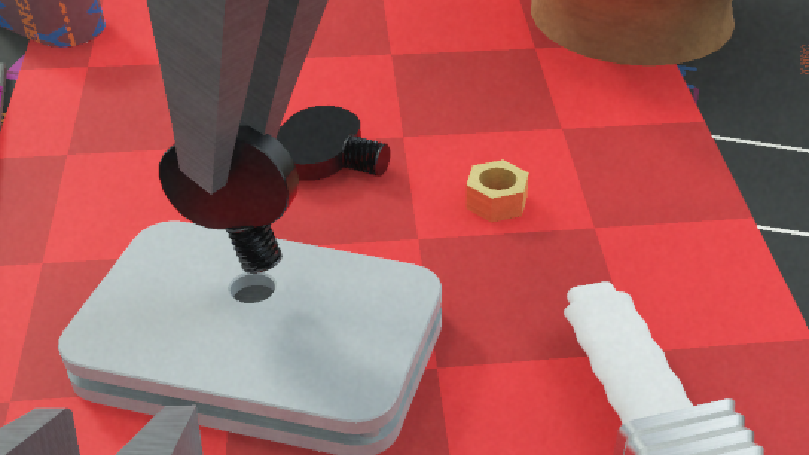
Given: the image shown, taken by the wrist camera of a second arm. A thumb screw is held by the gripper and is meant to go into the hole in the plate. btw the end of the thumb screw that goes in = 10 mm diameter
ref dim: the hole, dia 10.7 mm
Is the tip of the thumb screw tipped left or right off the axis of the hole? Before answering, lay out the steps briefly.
Tip at (262,262)
20 mm back along its center line: (231,186)
If it were straight, that would be at (251,192)
The difference has a component of 19.1 px left
At about 4.65 px/mm, that's 19.1 / 4.65 = 4.1 mm
Its upper end leans asin(4.1 / 20) = 12° that way, so its tip points right
So: Right

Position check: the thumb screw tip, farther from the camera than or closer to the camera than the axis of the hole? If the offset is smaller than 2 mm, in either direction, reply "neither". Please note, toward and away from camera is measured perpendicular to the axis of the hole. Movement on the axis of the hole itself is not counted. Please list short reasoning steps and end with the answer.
Tip at (262,262), hole at (252,286)
Gap along the axis ≈ 10.3 mm
Pushed straight in, it lands at (268,295)
Its miss has a component of 11.0 px closer to the camera
Scale that way ≈ 2.76 px/mm
Offset = 11.0 / 2.76 = 4.0 mm
So: Closer

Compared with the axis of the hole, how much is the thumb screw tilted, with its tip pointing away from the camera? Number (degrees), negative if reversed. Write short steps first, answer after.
If it were straight, the thumb screw would be seen about 50° from end-on
It's seen about 64° from end-on
Its upper end leans 64 - 50 = 14° farther from the camera, so its tip points closer to the camera
So: -14

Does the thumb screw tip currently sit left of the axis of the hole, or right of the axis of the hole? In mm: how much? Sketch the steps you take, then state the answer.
Tip at (262,262), hole at (252,286)
Gap along the axis ≈ 10.3 mm
Pushed straight in, it lands at (268,295)
Its miss has a component of 14.2 px right
Scale that way ≈ 4.25 px/mm
Offset = 14.2 / 4.25 = 3.3 mm
So: 3.3 mm right
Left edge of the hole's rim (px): (229,290)
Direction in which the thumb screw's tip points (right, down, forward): [0.22, 0.78, 0.58]
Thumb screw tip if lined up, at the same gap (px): (246,253)
